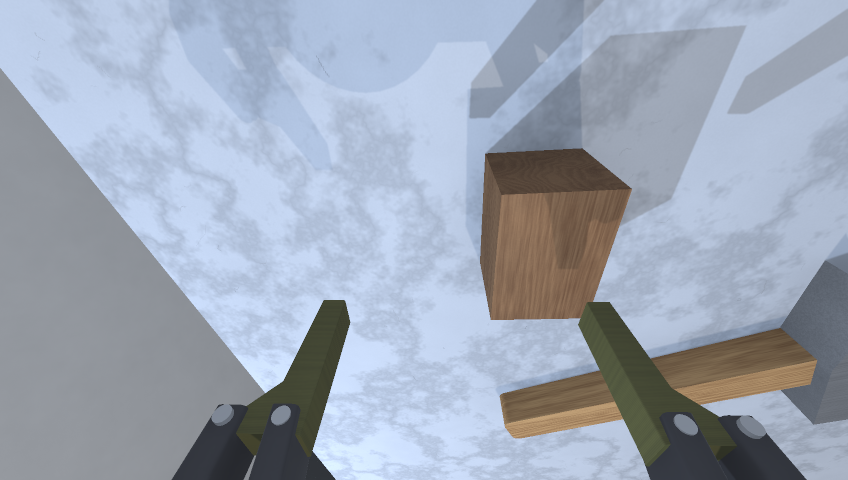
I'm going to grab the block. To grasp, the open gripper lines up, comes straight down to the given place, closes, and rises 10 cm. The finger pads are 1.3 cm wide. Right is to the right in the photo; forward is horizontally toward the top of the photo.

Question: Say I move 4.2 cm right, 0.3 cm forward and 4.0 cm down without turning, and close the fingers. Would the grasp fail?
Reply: No

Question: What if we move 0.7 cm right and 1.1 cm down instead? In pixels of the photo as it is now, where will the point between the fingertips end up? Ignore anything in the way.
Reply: (477, 292)

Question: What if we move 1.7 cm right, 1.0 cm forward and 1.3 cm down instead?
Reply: (507, 272)

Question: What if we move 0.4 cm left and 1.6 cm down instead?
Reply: (451, 283)

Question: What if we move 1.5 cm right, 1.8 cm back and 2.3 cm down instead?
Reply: (488, 302)

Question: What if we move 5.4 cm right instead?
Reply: (610, 316)

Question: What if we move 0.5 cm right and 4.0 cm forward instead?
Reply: (490, 222)

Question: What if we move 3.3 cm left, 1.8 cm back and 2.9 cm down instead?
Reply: (388, 290)

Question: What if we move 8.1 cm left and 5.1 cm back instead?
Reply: (284, 382)
